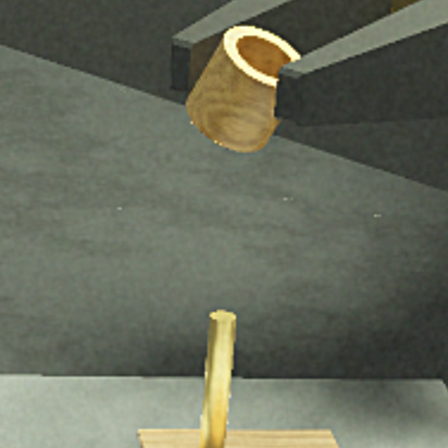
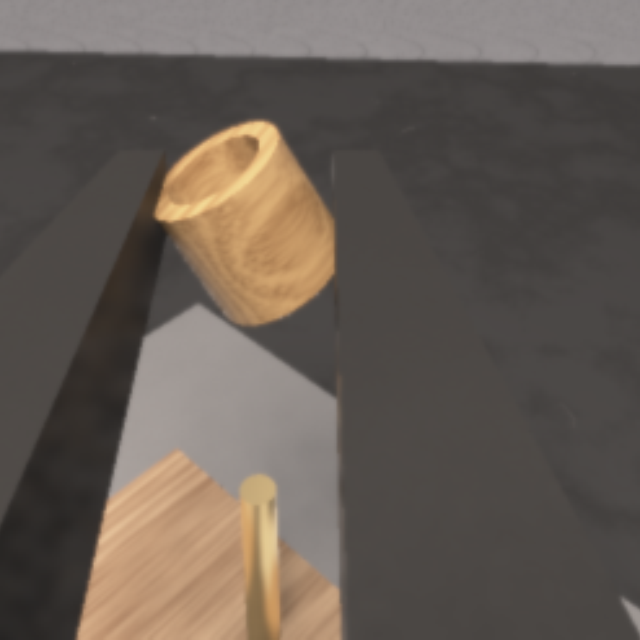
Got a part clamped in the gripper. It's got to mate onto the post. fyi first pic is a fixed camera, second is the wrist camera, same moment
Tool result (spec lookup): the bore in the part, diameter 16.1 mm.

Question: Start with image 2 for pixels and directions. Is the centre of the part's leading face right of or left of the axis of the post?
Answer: Right
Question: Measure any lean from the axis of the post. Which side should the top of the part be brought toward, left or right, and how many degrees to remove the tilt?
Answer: Right, 28°
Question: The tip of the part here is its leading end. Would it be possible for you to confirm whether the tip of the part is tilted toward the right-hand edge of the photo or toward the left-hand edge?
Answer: It is tilted toward the right-hand edge.
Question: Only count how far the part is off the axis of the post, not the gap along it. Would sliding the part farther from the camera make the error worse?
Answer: No
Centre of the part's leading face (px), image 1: (226, 121)
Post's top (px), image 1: (223, 316)
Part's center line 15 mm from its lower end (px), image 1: (253, 76)
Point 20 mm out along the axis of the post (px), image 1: (229, 242)
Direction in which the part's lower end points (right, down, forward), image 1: [-0.37, 0.68, 0.63]
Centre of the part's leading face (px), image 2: (283, 271)
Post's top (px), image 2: (257, 489)
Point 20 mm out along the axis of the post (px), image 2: (254, 404)
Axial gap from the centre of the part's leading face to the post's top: 50 mm
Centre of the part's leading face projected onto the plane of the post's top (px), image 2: (288, 500)
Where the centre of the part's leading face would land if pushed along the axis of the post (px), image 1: (211, 307)
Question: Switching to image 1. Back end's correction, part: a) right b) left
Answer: b
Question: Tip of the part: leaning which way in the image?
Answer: Left
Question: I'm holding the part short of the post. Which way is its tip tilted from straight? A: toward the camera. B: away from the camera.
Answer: B
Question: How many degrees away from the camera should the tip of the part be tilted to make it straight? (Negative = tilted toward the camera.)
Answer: -17°
